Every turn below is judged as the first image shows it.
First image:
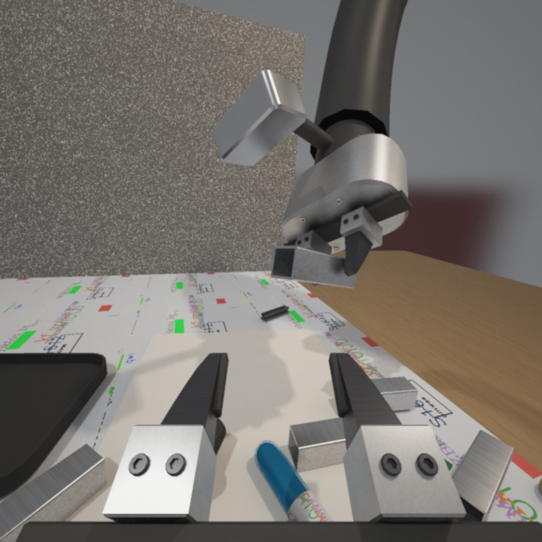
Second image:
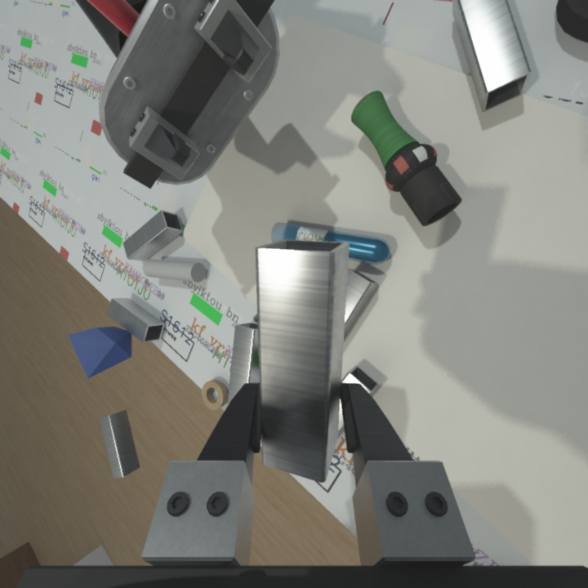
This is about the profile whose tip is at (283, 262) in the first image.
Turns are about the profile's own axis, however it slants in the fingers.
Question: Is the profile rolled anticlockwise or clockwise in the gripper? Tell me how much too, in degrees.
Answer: 19 degrees clockwise

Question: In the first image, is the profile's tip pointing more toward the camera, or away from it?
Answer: Toward

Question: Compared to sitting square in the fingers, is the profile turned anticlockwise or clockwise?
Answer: Clockwise
